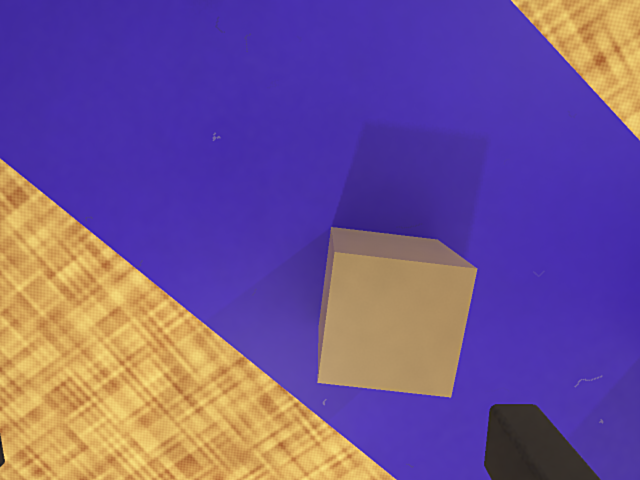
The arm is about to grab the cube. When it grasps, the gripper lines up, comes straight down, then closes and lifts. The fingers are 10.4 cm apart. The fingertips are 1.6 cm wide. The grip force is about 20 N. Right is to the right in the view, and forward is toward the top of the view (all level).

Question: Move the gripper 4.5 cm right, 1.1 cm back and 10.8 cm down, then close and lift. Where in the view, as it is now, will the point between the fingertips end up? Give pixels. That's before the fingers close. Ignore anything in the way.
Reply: (380, 303)

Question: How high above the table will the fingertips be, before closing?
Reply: 2.2 cm

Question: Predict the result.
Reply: It's held firmly, and lifts cleanly.

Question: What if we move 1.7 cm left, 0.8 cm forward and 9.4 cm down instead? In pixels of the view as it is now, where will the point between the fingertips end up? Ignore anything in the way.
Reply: (244, 274)

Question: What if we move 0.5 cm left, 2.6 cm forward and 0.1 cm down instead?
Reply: (215, 320)

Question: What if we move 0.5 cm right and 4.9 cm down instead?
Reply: (284, 337)

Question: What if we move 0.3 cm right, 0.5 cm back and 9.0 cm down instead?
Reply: (290, 306)
